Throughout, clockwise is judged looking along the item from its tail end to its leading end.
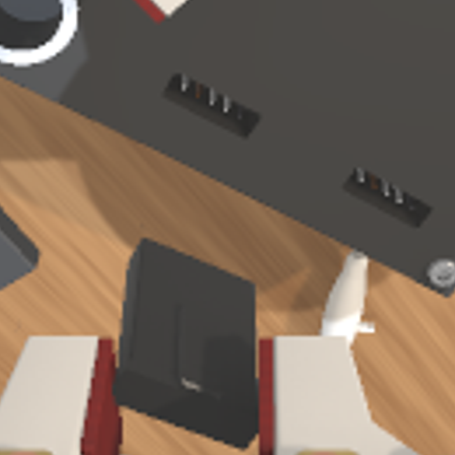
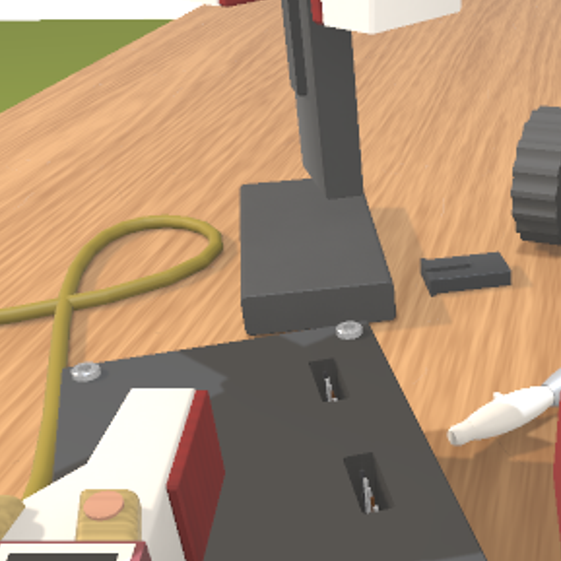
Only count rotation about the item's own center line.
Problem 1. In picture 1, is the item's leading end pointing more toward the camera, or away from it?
Away
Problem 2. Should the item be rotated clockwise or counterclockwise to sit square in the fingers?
Counterclockwise
